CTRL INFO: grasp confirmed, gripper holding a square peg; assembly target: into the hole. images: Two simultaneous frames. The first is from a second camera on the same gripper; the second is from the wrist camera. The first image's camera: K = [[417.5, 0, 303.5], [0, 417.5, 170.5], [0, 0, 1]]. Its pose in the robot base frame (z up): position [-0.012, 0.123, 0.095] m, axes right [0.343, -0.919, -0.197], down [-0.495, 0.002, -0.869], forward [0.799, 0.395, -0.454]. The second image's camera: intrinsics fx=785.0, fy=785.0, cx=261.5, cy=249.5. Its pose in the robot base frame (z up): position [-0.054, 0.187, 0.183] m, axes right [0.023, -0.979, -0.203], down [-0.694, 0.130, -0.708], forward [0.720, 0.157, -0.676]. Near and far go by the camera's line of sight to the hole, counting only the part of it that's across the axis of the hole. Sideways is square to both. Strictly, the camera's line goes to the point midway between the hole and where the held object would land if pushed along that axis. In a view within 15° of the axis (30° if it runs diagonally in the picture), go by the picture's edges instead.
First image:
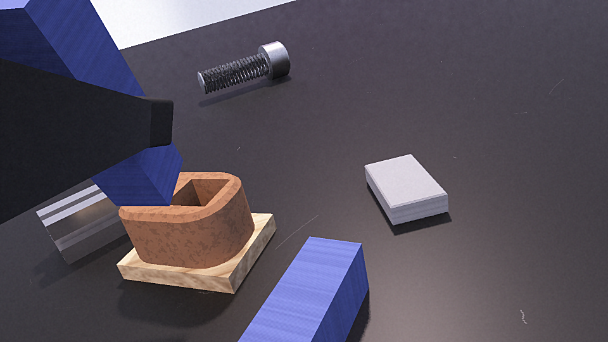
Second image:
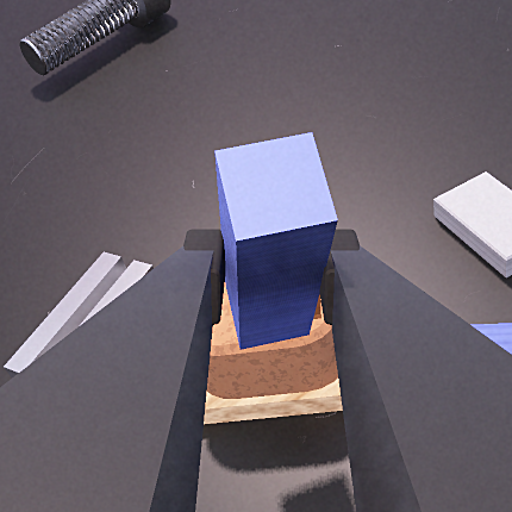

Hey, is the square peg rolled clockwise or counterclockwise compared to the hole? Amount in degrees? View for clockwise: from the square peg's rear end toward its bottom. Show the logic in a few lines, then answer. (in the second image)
Across its bottom, its midline runs from (232,316) to (300,302)
Matched to the hole, that would run from (231,309) to (301,308)
So it's rolled about 12° counterclockwise
Answer: 12° counterclockwise

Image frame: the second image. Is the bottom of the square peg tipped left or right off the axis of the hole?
Left

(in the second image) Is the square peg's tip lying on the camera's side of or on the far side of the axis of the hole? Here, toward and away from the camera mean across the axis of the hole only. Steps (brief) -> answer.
The second image: bottom at (266,309), hole at (288,297)
The first image: bottom at (150,182), hole at (197,191)
Let g be the gap along the axis, d the offset away from the second image's camera, and s the offset to the right in the second image
s ≈ -6.1 mm
In the second image it looks -1.4 mm out along the axis: 0.69 g + 0.72 d + 0.02 s = -1.4
In the first image it looks 7.7 mm out along the axis: 0.9 g + 0.37 d - 0.22 s = 7.7
Solving: g = 12.9 mm, d = -14.1 mm
Answer: Camera's side

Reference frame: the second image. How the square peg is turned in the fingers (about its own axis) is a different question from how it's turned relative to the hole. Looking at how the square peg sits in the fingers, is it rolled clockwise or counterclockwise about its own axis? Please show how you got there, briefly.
Across its bottom, its midline runs from (232,316) to (300,302)
Square in the fingers, that would run from (231,309) to (301,309)
So it's rolled about 13° counterclockwise
Answer: Counterclockwise

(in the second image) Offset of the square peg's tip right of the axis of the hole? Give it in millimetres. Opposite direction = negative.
-6.1

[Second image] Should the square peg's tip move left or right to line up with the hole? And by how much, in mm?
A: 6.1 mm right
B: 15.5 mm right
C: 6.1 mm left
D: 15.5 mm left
A

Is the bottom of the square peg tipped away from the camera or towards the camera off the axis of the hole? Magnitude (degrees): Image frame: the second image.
26° away

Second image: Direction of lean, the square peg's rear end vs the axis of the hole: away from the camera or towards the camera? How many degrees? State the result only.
26° towards
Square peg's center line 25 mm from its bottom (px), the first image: (111,129)
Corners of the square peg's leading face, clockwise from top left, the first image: (133,160), (183,160), (169,206), (116,206)
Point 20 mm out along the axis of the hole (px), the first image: (178,140)
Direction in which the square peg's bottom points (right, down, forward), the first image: [0.12, 0.58, 0.80]
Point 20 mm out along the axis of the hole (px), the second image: (274,244)
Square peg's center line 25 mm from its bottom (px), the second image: (269,272)
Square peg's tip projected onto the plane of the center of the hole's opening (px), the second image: (276,342)
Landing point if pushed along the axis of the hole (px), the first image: (165,216)

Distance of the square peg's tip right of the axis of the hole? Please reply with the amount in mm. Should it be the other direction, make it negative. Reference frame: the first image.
-12.8

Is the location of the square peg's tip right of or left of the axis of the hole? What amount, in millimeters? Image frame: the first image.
12.8 mm left
